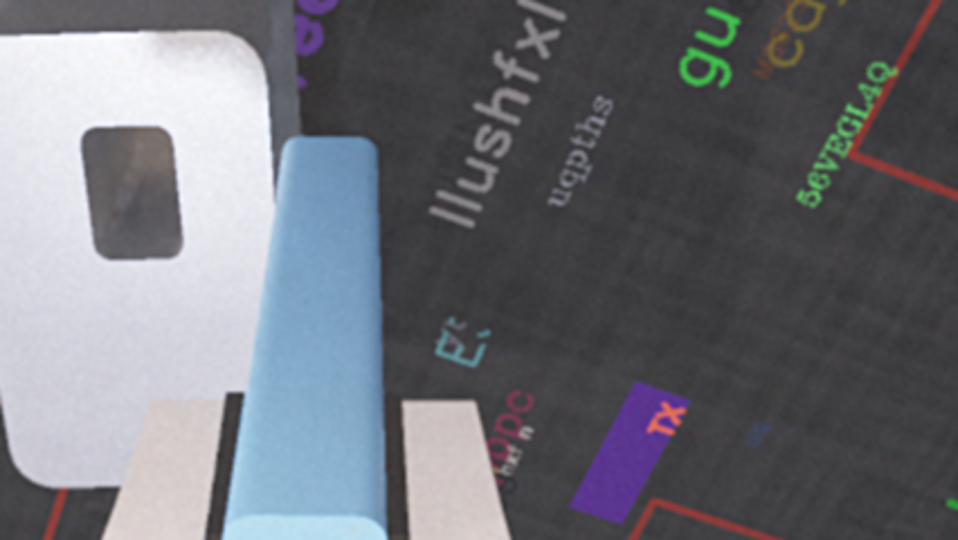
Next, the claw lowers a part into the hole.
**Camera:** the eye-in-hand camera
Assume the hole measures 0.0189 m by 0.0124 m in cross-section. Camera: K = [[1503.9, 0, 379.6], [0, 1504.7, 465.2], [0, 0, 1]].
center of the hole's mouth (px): (132, 194)
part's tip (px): (329, 208)
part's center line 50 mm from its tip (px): (319, 384)
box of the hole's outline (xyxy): [76, 123, 186, 261]
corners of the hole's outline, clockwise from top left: (76, 126), (172, 123), (186, 259), (95, 261)
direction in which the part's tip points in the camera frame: [-0.01, -0.49, 0.87]
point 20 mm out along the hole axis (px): (110, 254)
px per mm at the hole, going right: 7.7
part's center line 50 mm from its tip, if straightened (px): (317, 401)
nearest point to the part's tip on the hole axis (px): (119, 231)
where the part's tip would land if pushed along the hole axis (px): (331, 172)
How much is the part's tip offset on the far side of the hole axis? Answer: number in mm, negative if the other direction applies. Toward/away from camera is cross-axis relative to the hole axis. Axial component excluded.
-9.6
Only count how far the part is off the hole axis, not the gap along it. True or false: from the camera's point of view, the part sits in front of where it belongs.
True
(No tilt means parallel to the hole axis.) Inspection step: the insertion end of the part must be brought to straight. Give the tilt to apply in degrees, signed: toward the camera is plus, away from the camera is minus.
2°
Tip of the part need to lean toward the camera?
Yes
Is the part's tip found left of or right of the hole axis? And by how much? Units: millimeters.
right, 24.8 mm
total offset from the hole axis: 26.6 mm
